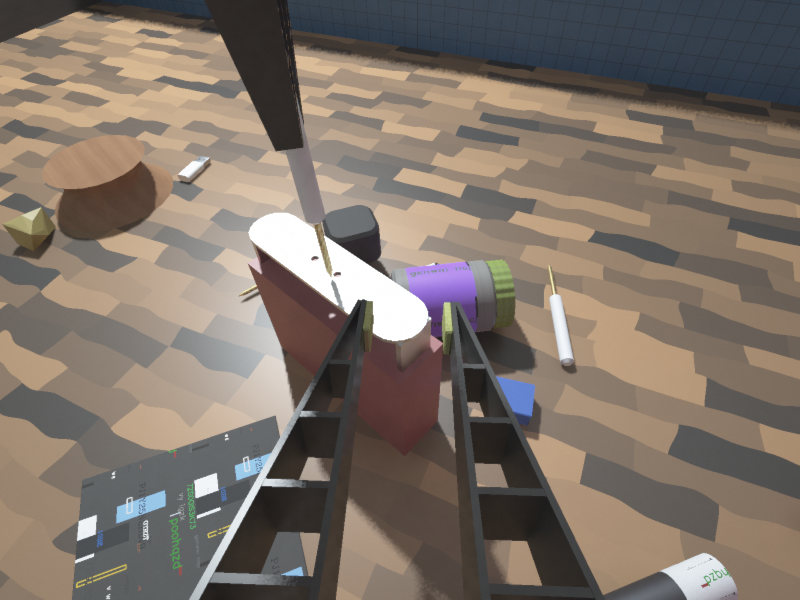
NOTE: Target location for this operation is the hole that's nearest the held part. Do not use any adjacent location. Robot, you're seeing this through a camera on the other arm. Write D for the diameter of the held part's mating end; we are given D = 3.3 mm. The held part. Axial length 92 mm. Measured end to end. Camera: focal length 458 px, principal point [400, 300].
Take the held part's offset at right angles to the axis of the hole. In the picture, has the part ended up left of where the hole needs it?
Yes

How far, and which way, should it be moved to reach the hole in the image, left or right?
3.1 mm right

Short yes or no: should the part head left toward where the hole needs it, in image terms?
No

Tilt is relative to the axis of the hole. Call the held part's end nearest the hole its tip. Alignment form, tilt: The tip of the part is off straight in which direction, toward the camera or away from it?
The tip is off straight by 2° toward the camera.

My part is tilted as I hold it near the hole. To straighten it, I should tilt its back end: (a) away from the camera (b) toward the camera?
b

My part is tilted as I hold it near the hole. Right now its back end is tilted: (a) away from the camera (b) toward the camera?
a

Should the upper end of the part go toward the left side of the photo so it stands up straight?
No

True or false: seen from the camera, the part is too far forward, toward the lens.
True

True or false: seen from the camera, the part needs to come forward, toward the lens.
False
